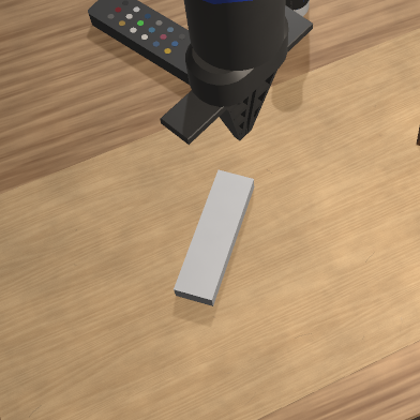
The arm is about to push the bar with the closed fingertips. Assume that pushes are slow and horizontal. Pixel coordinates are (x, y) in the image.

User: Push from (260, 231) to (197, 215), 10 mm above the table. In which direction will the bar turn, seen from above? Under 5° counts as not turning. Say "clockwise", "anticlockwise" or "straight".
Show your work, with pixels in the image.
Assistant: In the image, it goes mostly left.
The center of mass is at (215, 236).
The push's line passes above the center of mass.
Pushing left, above the center of mass, turns it counterclockwise.
Answer: anticlockwise
